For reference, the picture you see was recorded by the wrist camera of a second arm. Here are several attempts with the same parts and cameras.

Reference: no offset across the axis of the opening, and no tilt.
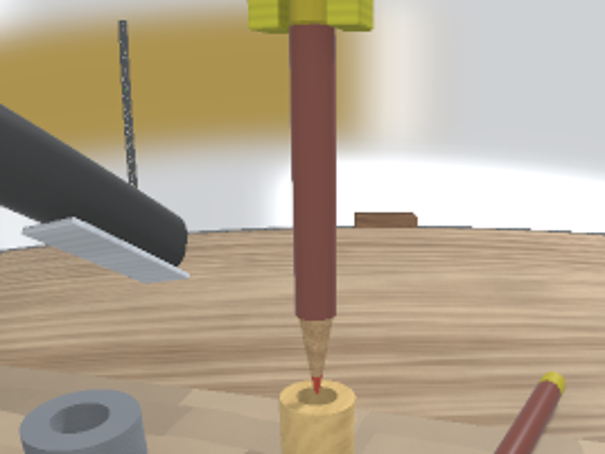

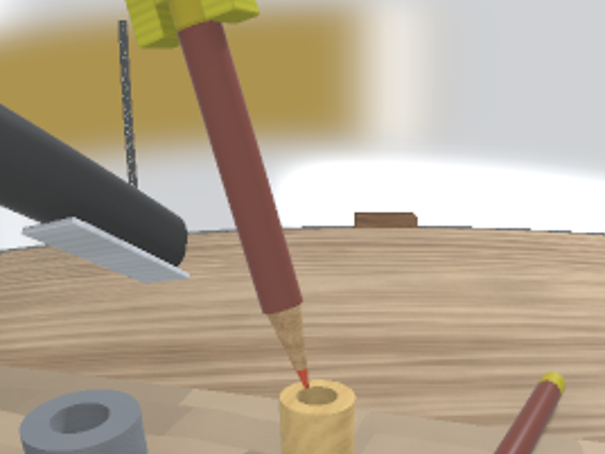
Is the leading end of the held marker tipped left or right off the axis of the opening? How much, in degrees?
right, 14°
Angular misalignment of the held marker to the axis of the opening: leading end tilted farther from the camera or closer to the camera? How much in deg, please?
closer, 4°
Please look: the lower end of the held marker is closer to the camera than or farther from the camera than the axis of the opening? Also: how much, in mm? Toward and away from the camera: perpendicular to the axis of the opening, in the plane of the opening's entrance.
closer, 5.6 mm
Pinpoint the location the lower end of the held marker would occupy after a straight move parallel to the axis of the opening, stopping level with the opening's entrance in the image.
(307,404)

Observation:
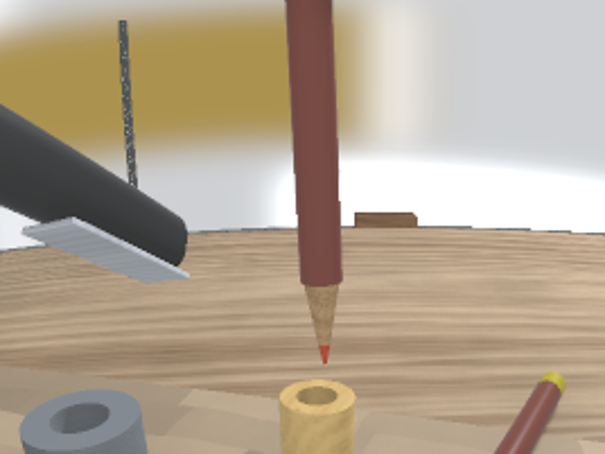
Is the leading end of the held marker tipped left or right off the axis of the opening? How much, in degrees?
right, 2°
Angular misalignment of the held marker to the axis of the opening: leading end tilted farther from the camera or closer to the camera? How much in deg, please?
farther, 1°
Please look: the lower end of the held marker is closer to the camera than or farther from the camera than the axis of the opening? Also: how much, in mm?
closer, 0.6 mm
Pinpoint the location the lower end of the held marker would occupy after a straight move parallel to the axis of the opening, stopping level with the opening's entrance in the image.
(325,396)

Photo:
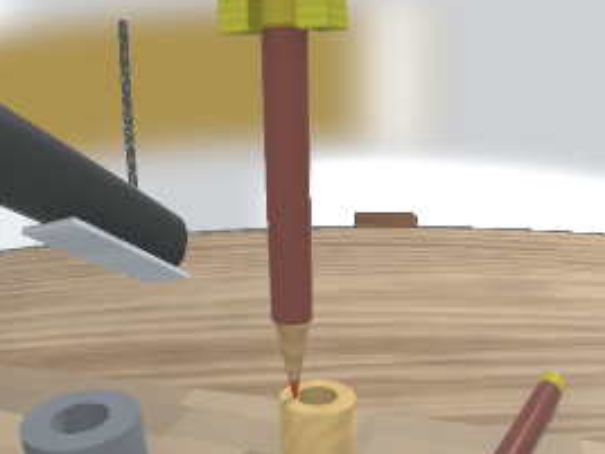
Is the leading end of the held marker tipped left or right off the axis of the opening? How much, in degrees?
0°
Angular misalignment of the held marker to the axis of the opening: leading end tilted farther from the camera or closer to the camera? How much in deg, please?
farther, 1°
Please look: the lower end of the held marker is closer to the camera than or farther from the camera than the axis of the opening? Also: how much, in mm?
closer, 1.0 mm
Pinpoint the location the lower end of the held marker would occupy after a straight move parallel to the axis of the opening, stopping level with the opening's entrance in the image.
(294,397)

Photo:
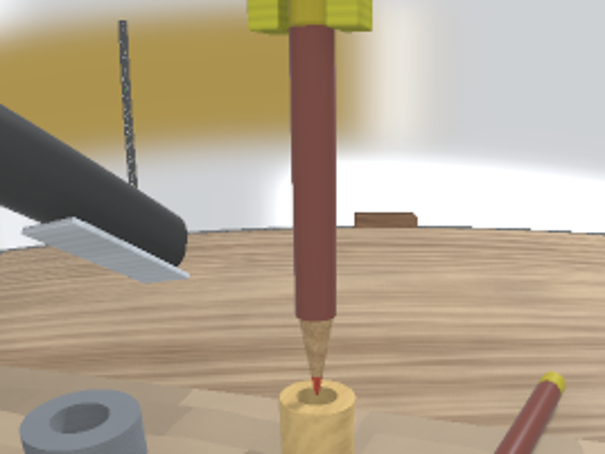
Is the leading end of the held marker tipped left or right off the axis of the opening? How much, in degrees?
0°
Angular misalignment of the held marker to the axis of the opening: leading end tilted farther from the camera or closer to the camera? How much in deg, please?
0°
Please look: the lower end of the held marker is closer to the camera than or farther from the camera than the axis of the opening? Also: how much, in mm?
farther, 0.2 mm
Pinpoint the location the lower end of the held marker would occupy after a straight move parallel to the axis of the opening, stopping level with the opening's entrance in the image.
(317,395)

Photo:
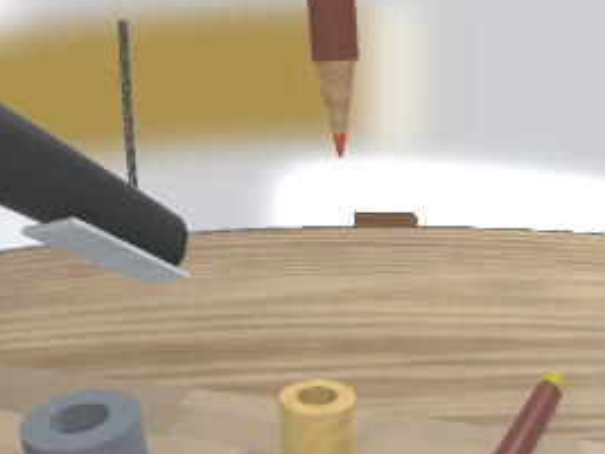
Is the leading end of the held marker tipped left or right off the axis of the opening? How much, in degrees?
right, 3°
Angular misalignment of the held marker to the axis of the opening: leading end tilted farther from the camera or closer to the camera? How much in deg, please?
farther, 3°
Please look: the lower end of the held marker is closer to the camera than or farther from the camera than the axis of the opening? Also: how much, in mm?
closer, 2.7 mm
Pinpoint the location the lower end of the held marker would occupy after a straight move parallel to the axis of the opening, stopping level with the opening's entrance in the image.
(340,399)

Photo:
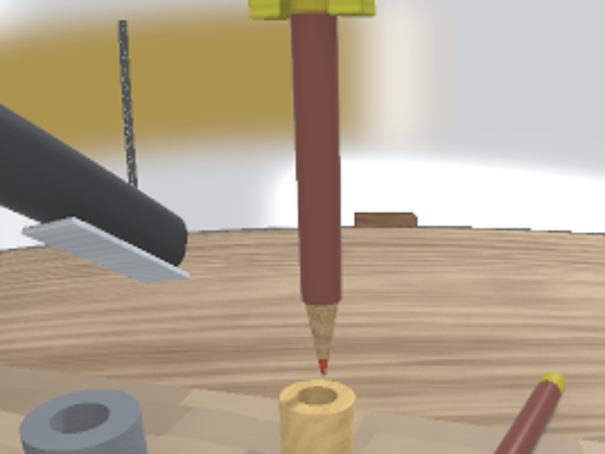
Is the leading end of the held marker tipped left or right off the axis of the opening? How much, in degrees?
right, 1°
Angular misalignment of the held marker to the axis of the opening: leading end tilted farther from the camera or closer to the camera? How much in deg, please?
farther, 4°
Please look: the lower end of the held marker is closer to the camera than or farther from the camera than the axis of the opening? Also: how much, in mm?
farther, 5.5 mm
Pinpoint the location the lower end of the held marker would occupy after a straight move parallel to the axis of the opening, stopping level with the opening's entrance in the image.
(323,387)

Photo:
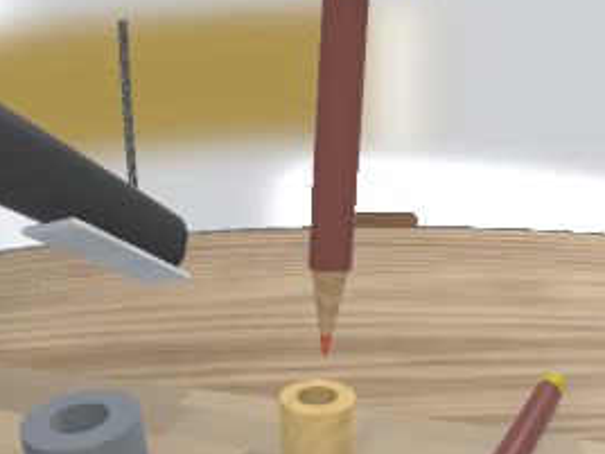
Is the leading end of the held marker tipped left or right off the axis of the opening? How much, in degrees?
left, 4°
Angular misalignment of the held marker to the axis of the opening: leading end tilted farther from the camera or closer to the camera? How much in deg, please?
closer, 3°
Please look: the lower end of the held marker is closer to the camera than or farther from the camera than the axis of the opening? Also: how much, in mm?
closer, 4.5 mm
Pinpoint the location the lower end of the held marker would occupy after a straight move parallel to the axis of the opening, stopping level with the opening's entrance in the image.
(325,402)
